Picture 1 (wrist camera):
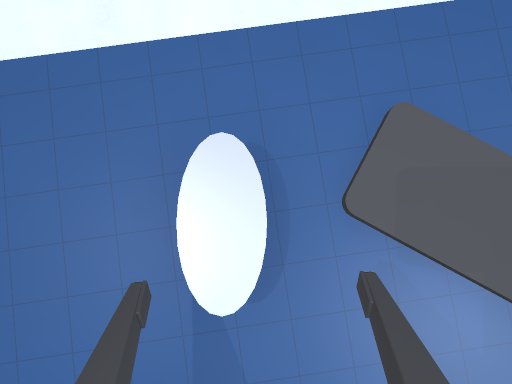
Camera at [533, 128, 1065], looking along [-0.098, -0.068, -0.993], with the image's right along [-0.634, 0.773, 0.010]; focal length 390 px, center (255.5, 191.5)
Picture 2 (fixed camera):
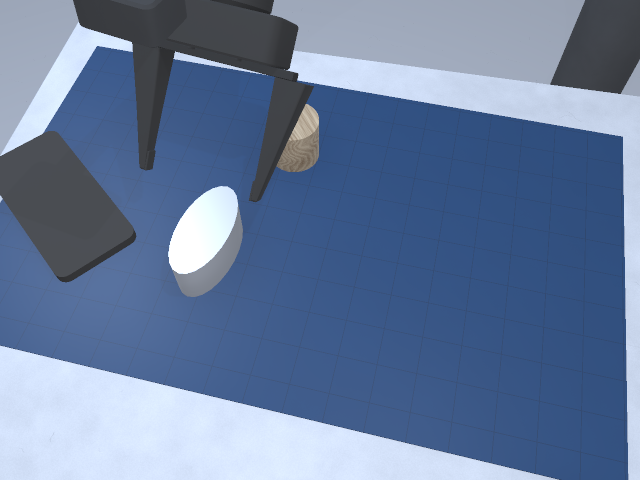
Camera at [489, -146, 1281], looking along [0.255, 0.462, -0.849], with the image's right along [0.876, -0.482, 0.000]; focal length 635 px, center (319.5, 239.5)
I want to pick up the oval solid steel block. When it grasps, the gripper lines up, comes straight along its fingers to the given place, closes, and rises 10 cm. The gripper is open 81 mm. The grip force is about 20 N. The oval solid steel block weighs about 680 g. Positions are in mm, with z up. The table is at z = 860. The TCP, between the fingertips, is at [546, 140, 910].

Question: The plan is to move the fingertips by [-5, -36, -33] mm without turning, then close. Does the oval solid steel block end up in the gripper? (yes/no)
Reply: yes
